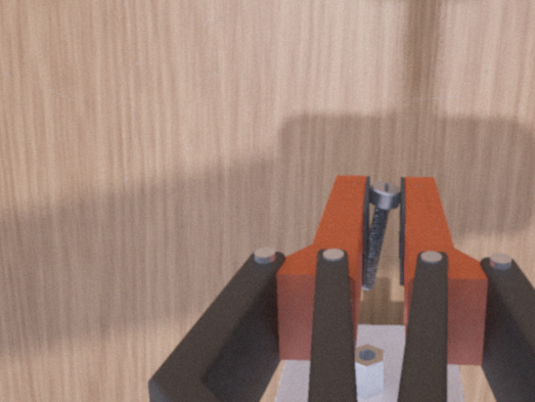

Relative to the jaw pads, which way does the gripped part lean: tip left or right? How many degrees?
Left, 10°
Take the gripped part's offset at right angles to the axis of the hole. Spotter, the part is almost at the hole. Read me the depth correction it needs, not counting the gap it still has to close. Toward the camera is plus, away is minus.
-3.1 mm
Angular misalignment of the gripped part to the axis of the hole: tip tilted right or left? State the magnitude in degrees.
Left, 11°
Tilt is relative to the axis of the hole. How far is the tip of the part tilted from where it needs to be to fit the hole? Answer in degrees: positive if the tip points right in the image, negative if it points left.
-11°
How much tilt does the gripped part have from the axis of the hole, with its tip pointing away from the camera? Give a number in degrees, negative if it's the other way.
1
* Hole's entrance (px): [366, 354]
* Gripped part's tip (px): [366, 285]
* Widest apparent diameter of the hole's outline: 18 px
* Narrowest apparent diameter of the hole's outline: 11 px
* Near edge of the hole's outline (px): [366, 360]
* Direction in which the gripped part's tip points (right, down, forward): [-0.19, 0.94, 0.27]
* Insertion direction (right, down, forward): [0.00, 0.97, 0.25]
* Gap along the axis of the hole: 27.2 mm
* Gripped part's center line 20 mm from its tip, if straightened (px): [365, 226]
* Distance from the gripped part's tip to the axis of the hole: 3.1 mm
